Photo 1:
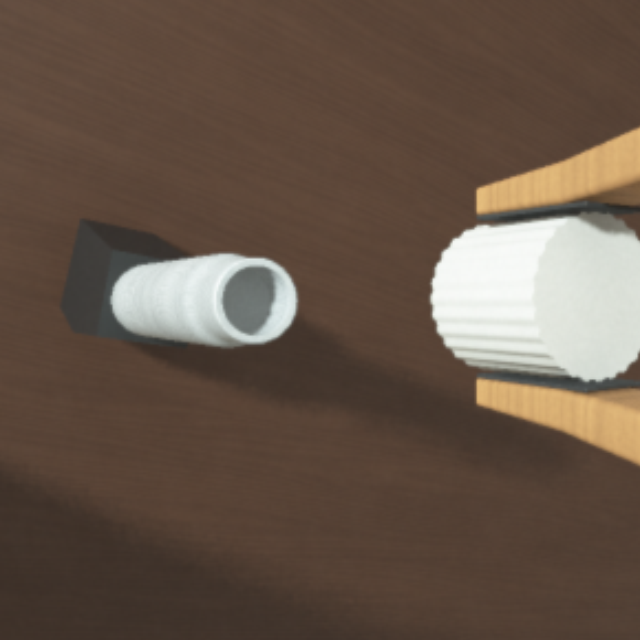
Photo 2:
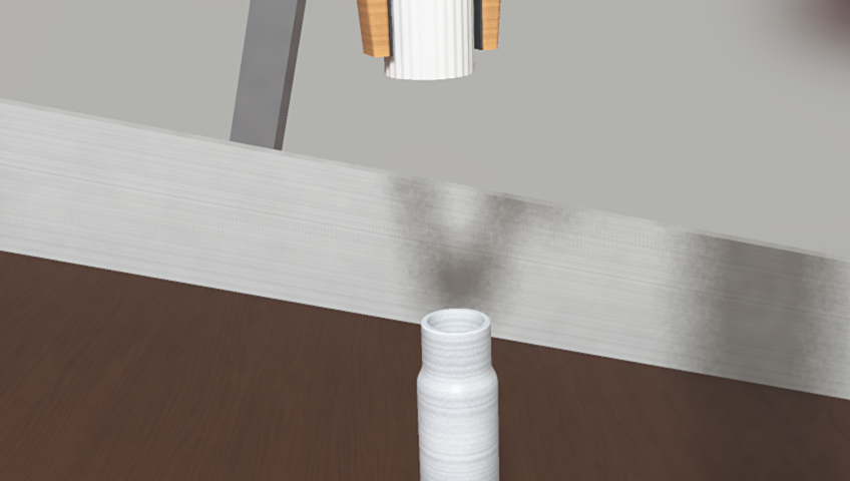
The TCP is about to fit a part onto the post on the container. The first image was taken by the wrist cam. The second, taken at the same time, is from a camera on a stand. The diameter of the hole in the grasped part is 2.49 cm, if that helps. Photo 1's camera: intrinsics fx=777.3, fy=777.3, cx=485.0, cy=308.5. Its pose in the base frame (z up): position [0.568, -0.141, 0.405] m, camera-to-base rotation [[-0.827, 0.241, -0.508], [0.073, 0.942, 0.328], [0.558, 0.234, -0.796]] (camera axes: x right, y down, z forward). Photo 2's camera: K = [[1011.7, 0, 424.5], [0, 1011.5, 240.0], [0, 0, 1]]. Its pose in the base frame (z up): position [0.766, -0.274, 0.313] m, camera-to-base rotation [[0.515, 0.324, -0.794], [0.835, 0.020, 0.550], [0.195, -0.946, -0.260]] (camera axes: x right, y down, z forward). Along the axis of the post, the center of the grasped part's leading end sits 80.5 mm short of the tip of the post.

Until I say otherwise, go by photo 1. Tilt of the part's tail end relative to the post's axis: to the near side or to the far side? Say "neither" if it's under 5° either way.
neither
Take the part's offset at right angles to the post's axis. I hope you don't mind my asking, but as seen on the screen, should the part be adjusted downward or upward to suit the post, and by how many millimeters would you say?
Downward, 1 mm
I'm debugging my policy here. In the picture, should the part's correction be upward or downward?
Downward
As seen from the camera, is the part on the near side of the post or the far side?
far
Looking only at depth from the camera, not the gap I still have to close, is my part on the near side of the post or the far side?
It's on the far side.
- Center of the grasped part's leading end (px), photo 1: (492, 297)
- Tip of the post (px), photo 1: (257, 300)
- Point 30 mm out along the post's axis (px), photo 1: (303, 300)
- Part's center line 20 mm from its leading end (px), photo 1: (557, 296)
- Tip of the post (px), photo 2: (455, 320)
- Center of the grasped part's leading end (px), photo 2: (429, 72)
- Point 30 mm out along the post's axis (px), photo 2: (453, 234)
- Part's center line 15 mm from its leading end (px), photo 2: (428, 26)
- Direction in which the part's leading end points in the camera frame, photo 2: [0.03, 0.95, 0.31]
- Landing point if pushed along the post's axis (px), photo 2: (436, 302)
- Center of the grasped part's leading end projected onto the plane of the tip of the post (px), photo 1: (320, 298)
